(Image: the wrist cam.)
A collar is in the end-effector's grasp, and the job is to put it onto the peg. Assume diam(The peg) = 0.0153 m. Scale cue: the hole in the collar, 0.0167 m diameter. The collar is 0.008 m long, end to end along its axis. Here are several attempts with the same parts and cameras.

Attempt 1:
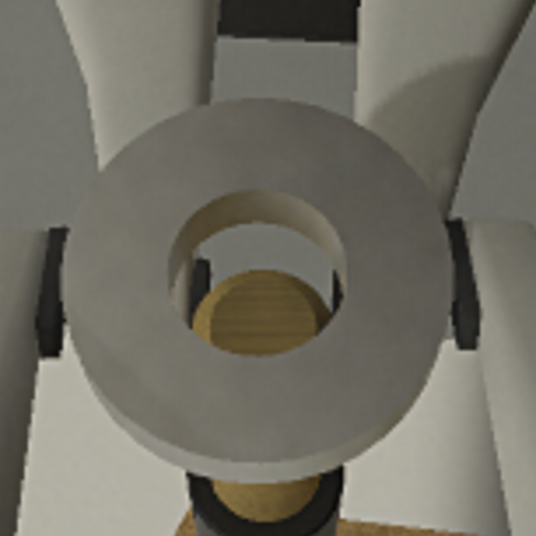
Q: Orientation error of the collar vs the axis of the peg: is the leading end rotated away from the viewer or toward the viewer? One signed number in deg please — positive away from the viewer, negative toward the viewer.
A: 2

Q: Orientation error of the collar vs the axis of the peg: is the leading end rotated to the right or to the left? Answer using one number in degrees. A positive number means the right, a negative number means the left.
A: 0

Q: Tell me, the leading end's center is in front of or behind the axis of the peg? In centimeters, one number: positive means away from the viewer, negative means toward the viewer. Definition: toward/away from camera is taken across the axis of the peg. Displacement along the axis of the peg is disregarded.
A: -0.2
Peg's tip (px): (262, 327)
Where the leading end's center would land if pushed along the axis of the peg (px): (259, 345)

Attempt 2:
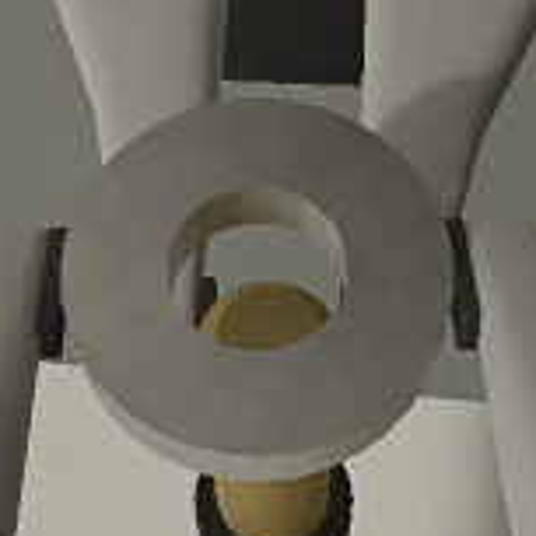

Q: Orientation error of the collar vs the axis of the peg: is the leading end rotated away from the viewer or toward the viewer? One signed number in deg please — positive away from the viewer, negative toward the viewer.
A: 3

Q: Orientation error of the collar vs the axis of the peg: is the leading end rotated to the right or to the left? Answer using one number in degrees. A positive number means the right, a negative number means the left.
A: -1

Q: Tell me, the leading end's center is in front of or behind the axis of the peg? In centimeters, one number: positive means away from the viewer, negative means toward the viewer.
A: -0.2
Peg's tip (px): (268, 337)
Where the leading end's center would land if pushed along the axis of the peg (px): (260, 352)

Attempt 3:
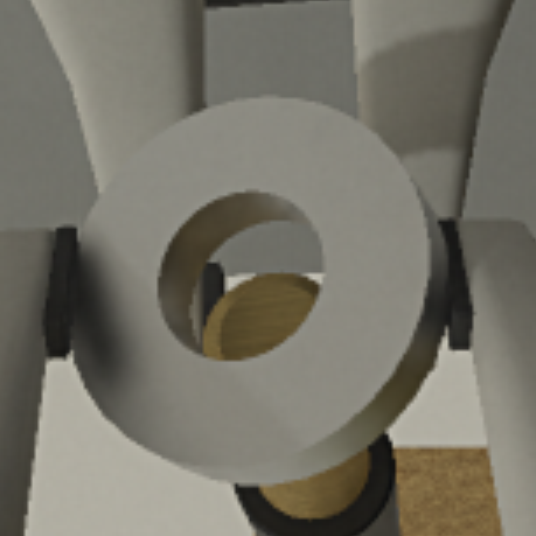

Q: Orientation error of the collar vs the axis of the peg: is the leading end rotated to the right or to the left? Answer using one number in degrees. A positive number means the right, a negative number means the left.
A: 15

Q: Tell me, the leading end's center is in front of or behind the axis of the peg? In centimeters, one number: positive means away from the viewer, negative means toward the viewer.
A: 0.2
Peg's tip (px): (275, 336)
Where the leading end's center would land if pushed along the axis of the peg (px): (274, 317)

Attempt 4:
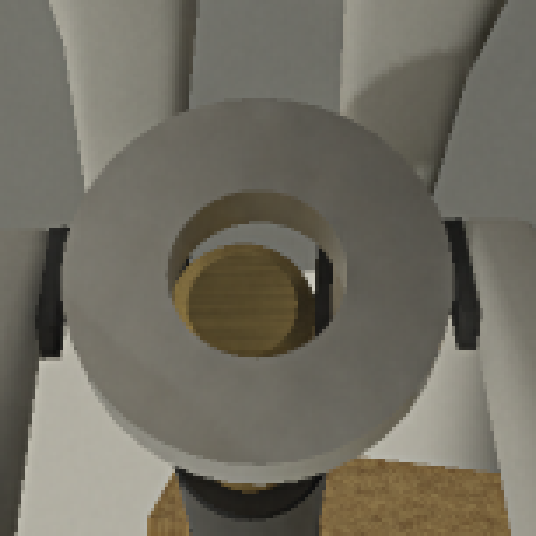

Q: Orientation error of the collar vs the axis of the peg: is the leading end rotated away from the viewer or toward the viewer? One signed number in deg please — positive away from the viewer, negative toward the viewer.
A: 1

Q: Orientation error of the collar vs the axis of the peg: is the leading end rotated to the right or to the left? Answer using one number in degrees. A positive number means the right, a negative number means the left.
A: 0

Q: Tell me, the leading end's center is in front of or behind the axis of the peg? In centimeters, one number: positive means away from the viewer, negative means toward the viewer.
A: -0.2
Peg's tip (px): (242, 304)
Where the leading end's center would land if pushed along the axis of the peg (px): (259, 326)

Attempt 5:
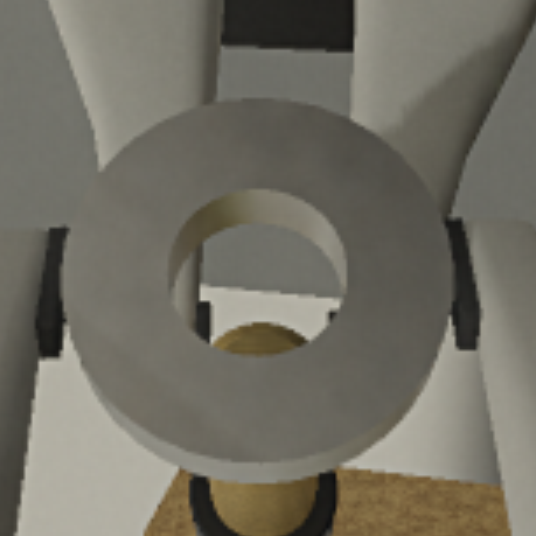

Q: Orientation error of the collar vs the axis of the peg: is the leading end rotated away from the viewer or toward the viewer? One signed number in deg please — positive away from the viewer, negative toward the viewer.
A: 0

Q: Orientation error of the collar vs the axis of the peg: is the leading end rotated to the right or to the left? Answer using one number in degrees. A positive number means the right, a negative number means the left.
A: 0

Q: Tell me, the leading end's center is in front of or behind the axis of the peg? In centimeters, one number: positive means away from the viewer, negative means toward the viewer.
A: 0.0
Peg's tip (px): (261, 380)
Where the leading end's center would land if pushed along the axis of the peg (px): (259, 379)

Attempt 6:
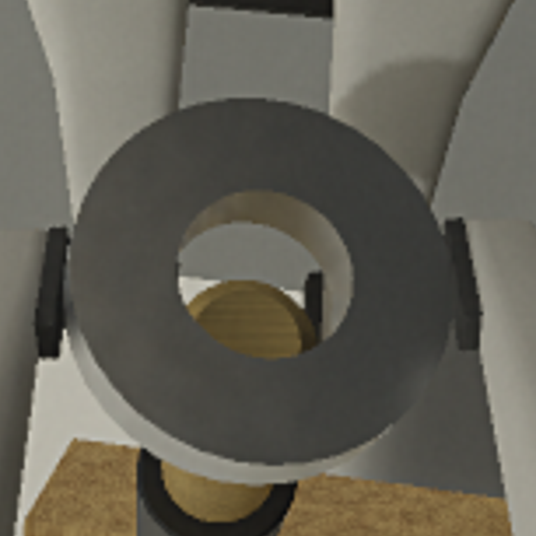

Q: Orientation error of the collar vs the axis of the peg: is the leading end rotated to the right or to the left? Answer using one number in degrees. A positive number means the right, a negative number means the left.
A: -7

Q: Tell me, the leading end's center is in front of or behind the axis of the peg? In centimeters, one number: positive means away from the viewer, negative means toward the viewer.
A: 0.2
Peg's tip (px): (245, 342)
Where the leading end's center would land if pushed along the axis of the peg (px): (243, 327)

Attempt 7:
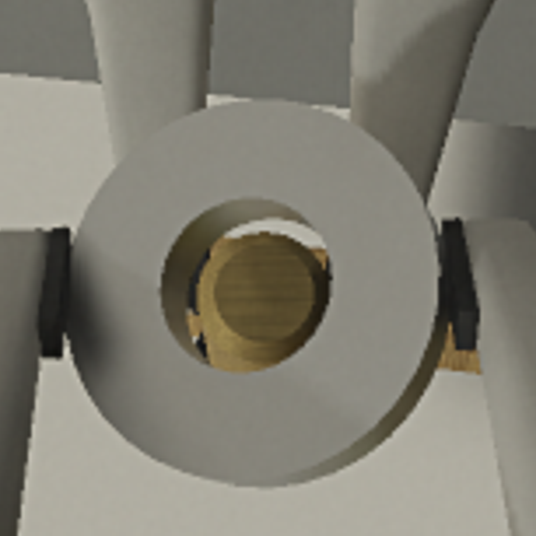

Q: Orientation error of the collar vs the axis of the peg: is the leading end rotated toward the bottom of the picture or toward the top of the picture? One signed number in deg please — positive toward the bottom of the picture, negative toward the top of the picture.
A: 0

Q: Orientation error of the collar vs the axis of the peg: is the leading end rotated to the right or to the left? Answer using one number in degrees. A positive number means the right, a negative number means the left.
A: 15

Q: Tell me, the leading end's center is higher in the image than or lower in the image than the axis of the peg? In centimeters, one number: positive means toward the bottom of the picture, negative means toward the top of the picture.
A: 0.5
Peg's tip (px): (264, 292)
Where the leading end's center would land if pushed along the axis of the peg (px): (266, 340)

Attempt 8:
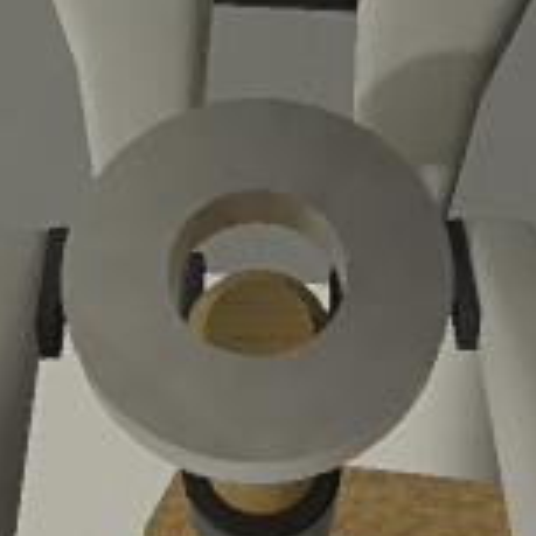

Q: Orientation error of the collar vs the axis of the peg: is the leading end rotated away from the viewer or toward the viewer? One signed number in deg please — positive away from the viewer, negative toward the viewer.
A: 0

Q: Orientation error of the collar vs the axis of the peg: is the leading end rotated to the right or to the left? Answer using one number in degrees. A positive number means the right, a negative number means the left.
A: 0

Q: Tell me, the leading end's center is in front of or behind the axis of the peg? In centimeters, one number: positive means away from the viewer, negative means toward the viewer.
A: 0.0
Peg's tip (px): (258, 331)
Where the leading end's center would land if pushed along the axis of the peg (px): (258, 331)
